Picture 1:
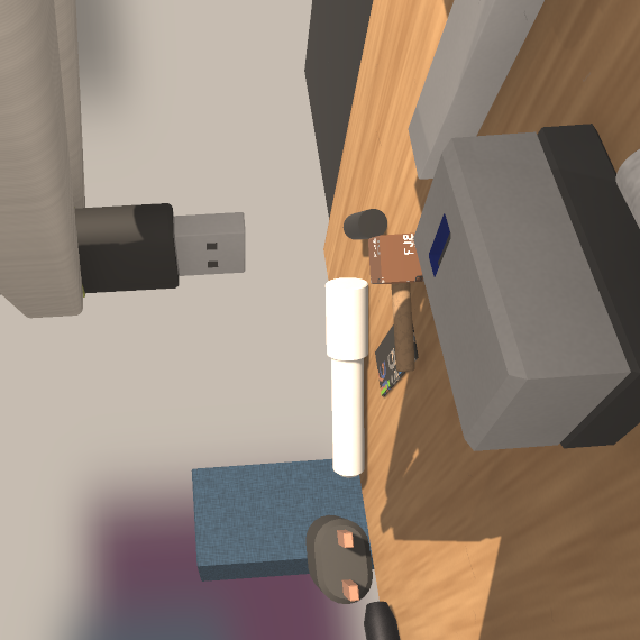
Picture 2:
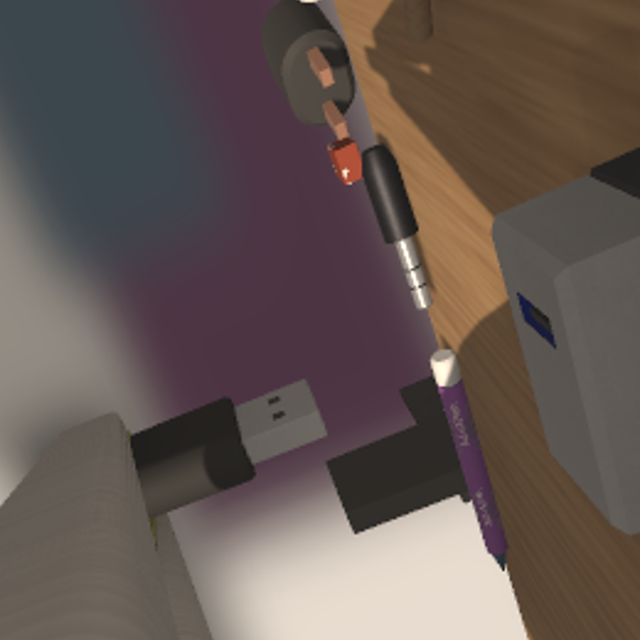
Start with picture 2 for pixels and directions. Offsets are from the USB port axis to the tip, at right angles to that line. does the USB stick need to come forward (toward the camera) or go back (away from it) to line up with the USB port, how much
back, 3.0 mm
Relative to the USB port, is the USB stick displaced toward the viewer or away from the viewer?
Toward the viewer
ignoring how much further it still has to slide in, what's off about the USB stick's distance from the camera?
it's too close
